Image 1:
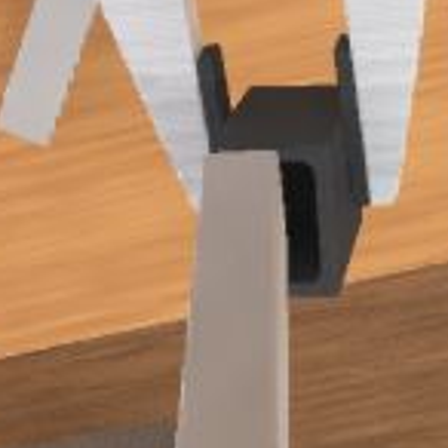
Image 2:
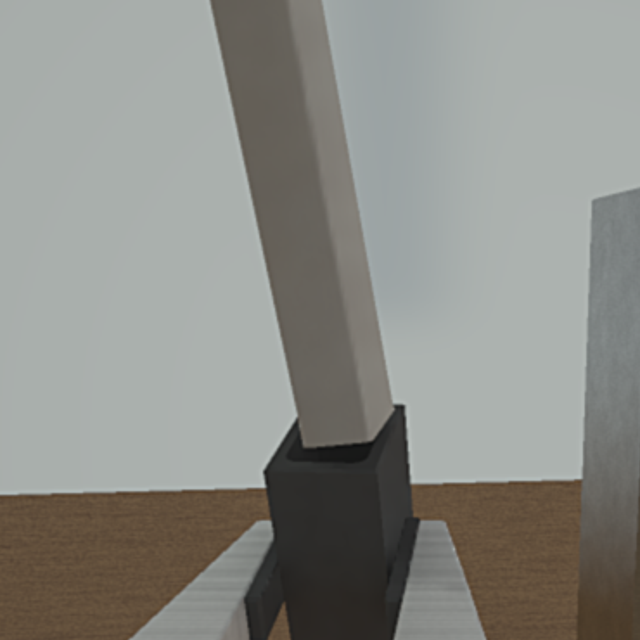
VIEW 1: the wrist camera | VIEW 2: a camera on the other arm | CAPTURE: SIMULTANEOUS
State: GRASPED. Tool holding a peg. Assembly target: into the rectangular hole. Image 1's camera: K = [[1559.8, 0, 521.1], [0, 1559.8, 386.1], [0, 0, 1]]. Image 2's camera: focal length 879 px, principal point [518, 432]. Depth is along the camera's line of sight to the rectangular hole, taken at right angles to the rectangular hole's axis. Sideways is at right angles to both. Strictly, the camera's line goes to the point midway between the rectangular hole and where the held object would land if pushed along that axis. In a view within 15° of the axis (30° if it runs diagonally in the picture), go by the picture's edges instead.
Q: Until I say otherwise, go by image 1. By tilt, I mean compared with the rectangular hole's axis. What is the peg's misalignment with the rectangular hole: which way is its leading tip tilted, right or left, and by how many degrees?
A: Left, 11 degrees

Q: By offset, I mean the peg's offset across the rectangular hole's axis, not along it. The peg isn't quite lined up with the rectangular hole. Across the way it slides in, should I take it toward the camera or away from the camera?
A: away

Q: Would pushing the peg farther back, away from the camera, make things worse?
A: No

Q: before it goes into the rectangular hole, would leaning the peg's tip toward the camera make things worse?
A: yes

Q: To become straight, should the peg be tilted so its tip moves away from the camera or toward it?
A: It should be tilted so its tip moves away from the camera.

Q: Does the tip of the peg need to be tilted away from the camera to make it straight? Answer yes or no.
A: yes

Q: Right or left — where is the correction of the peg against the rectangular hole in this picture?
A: Right
